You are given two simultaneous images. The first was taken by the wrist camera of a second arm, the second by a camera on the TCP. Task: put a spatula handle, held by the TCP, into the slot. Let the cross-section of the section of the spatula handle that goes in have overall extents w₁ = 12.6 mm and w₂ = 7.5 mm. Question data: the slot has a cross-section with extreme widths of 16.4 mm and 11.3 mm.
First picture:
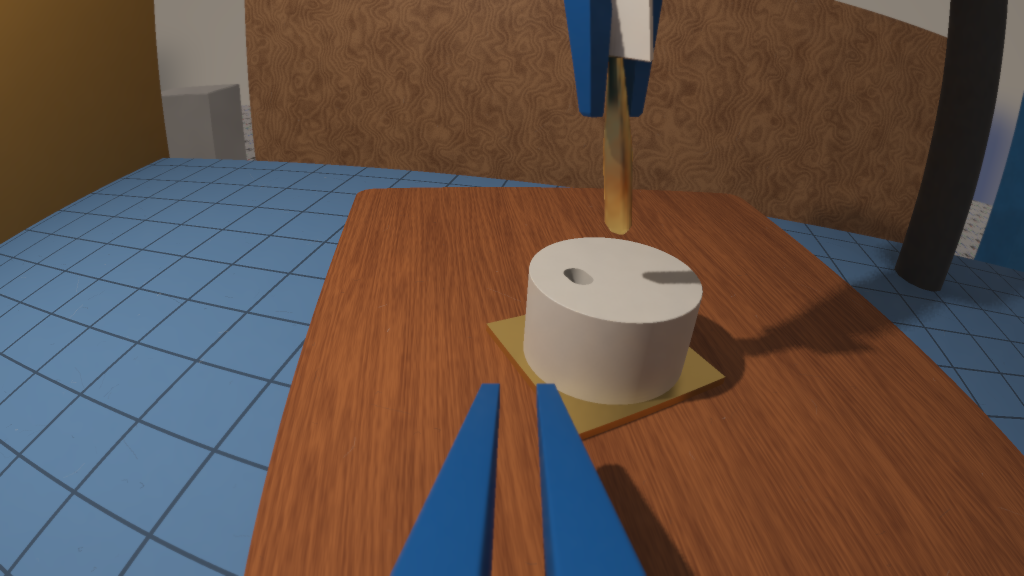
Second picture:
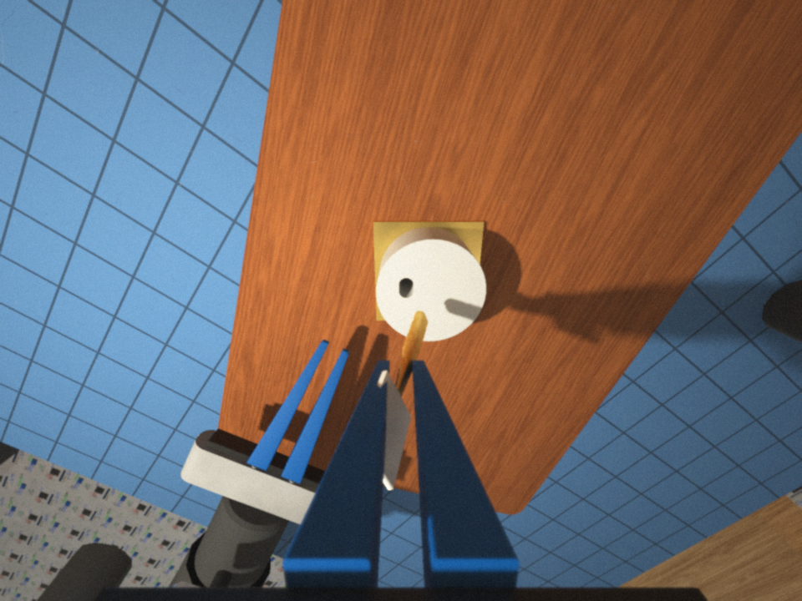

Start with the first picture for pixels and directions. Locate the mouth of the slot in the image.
[578, 276]

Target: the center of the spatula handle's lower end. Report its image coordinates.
[618, 230]

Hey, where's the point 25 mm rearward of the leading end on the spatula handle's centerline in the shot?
[618, 180]

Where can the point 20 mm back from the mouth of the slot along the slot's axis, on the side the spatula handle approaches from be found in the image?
[583, 237]

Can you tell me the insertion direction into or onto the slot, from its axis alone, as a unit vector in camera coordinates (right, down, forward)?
[-0.06, 0.87, 0.50]

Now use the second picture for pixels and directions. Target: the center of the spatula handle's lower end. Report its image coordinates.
[422, 315]

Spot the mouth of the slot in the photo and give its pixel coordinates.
[406, 288]

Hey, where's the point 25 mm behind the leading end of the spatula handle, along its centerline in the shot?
[416, 335]

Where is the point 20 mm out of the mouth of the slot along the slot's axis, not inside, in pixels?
[406, 298]

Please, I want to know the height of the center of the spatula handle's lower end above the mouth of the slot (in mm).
25.9 mm

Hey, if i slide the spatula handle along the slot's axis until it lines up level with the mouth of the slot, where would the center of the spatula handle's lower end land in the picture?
[420, 300]

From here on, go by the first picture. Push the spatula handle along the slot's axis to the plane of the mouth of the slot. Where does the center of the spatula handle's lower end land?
[610, 282]

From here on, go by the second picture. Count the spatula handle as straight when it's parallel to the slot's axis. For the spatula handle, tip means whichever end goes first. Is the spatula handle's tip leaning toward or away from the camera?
It's leaning toward the camera.

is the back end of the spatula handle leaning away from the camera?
yes

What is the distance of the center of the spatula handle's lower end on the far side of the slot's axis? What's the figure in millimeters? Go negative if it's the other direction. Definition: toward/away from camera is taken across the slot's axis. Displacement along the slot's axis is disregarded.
11.4

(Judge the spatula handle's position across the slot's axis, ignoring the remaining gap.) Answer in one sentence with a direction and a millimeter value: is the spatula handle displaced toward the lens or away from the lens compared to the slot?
It is displaced 11.4 mm away from the lens.

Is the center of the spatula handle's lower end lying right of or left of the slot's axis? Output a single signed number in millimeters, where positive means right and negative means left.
9.9

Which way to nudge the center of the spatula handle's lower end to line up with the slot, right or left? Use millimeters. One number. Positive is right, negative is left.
-9.9

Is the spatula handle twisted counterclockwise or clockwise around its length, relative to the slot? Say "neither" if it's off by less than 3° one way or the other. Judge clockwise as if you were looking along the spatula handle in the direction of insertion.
counterclockwise

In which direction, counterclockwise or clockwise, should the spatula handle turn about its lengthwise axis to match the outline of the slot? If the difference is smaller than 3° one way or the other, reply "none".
clockwise

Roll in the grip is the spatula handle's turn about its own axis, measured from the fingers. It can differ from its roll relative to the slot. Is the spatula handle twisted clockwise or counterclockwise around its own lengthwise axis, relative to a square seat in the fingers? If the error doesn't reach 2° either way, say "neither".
counterclockwise

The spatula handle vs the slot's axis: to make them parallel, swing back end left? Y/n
no

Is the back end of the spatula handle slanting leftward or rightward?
It slants leftward.
